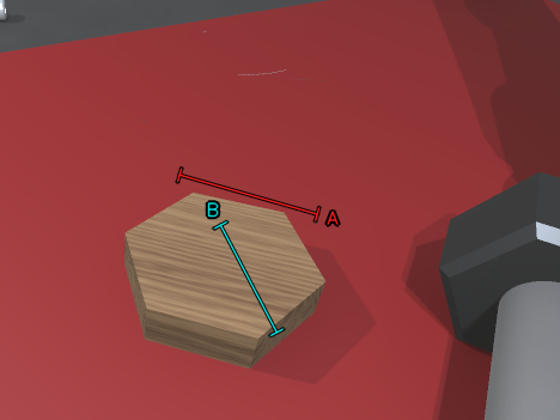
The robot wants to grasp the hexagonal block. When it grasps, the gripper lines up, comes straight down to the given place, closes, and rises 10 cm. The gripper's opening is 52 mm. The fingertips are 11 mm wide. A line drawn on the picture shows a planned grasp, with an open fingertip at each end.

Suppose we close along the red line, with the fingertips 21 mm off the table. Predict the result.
The fingers miss it, and close on air.
